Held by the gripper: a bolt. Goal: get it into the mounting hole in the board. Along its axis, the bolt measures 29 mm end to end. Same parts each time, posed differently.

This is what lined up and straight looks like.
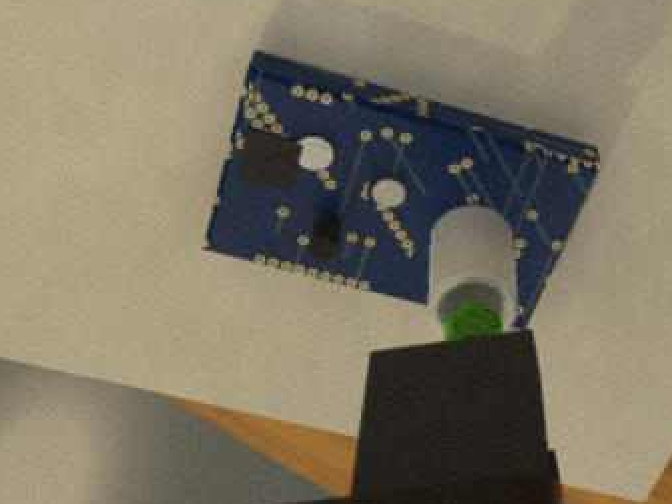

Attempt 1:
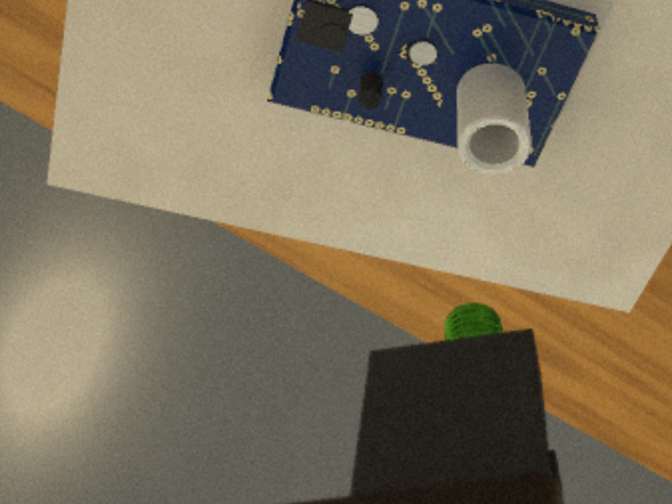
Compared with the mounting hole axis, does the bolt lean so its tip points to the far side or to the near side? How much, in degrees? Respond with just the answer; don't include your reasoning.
far side, 7 degrees

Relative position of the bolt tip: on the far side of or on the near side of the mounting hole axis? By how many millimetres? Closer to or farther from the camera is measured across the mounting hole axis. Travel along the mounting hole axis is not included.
near side, 3 mm

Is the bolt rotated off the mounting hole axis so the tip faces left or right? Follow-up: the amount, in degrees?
0 degrees
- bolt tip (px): x=473, y=323
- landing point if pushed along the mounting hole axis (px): x=466, y=135

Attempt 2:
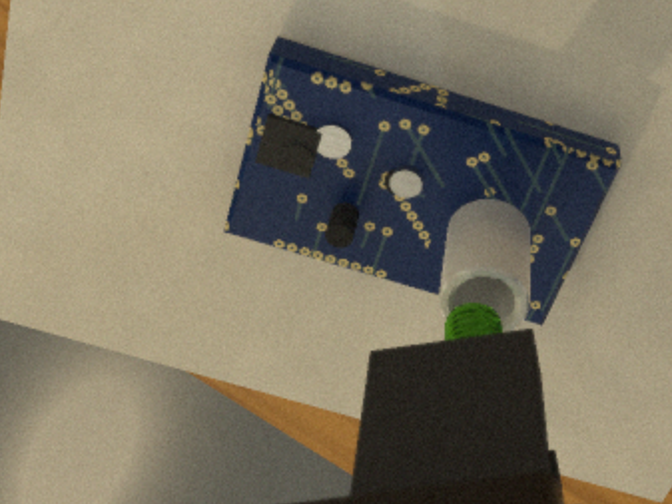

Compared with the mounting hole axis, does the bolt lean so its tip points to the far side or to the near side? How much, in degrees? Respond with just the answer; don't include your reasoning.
far side, 1 degree

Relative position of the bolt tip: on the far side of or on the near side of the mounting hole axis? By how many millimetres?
far side, 1 mm

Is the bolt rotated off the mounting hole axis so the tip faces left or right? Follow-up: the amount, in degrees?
left, 4 degrees
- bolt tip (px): x=473, y=323
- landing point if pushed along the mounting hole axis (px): x=474, y=309

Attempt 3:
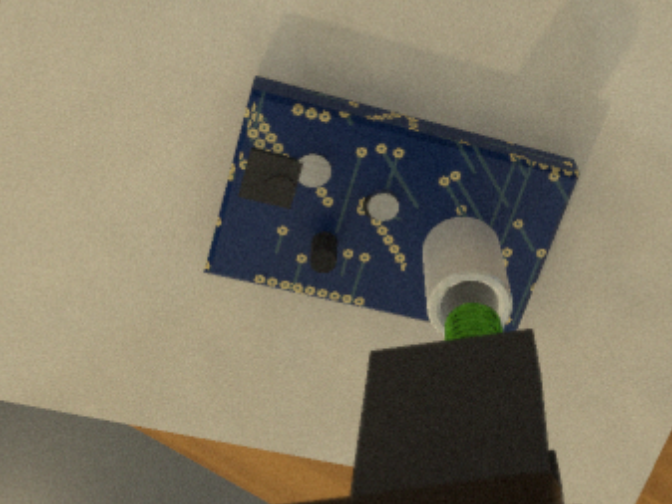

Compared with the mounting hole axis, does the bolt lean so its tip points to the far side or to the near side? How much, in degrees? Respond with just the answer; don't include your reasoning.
near side, 5 degrees

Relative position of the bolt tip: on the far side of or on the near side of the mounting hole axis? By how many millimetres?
near side, 5 mm

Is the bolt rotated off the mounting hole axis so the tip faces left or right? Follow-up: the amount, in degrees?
right, 5 degrees
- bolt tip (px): x=473, y=323
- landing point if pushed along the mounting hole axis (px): x=466, y=282

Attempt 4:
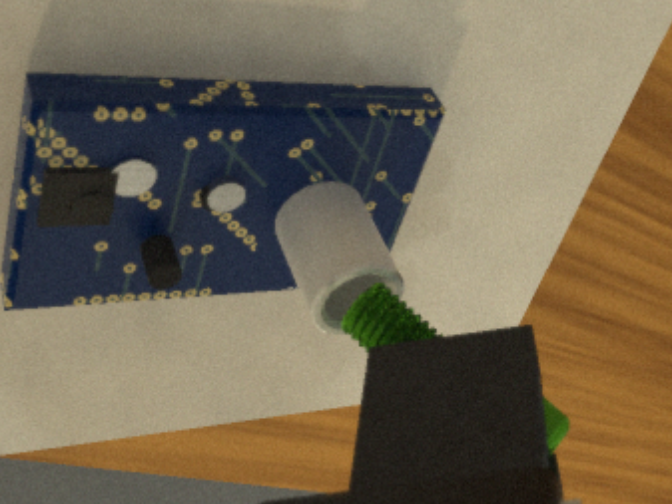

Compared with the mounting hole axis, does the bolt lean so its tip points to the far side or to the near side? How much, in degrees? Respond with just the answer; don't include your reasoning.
near side, 20 degrees

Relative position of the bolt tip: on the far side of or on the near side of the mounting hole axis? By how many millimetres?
near side, 2 mm

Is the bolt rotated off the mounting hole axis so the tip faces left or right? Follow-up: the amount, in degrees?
left, 22 degrees
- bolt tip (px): x=362, y=305
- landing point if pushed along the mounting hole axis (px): x=357, y=294

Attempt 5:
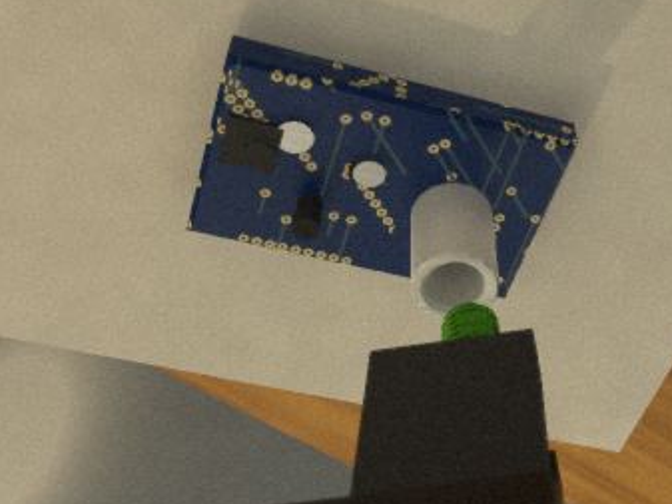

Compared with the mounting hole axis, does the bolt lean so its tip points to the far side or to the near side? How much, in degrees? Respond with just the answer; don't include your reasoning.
far side, 4 degrees

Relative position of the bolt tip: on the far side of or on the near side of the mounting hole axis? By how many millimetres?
0 mm

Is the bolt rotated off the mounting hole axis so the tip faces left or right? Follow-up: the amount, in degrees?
right, 1 degree
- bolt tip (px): x=470, y=323
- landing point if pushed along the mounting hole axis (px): x=468, y=286

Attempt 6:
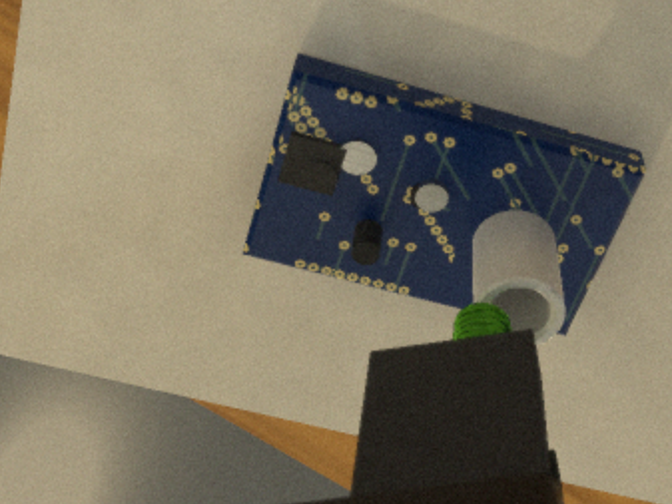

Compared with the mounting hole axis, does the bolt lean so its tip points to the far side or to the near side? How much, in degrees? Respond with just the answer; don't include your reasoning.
0 degrees

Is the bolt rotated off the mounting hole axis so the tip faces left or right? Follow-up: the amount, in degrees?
right, 4 degrees
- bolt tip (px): x=482, y=323
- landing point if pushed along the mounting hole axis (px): x=482, y=316

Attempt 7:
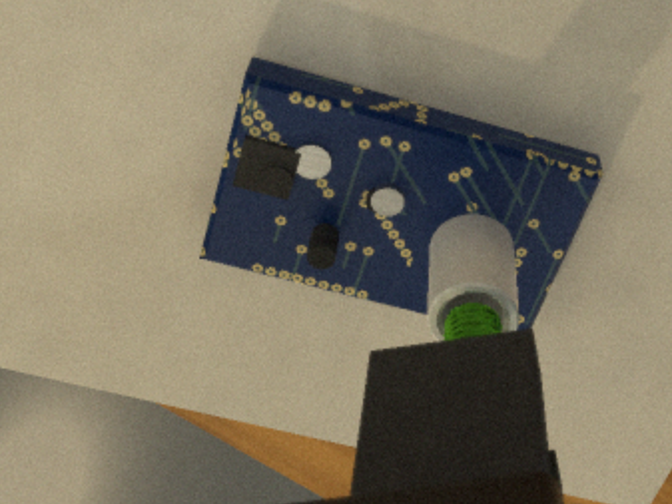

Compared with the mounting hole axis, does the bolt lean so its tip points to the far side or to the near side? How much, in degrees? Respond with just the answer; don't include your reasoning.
0 degrees

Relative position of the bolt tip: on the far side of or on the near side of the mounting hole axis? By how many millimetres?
0 mm

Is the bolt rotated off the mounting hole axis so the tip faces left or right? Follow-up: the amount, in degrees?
0 degrees
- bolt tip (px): x=473, y=323
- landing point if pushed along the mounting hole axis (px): x=473, y=320
